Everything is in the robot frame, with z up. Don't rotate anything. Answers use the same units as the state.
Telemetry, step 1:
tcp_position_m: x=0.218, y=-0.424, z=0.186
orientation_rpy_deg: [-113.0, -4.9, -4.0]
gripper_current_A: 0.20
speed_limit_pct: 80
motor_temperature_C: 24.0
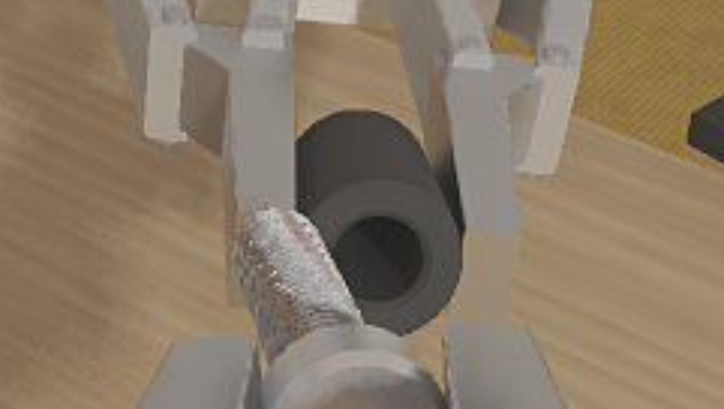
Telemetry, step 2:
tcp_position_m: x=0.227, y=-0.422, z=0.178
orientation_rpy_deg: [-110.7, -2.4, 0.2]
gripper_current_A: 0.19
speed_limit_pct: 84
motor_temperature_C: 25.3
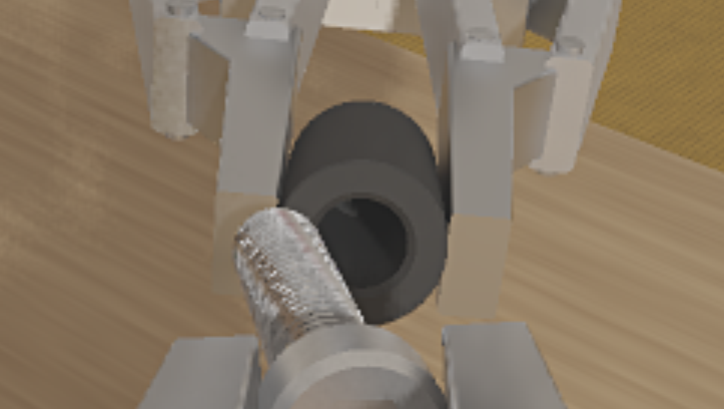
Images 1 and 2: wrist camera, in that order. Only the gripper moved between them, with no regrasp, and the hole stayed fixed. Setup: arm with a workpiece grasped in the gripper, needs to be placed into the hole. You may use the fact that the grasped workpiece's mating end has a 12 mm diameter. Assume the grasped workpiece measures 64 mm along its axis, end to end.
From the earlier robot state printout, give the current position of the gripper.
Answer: x=0.227, y=-0.422, z=0.178
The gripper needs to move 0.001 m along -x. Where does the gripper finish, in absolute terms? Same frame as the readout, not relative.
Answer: x=0.226, y=-0.422, z=0.178
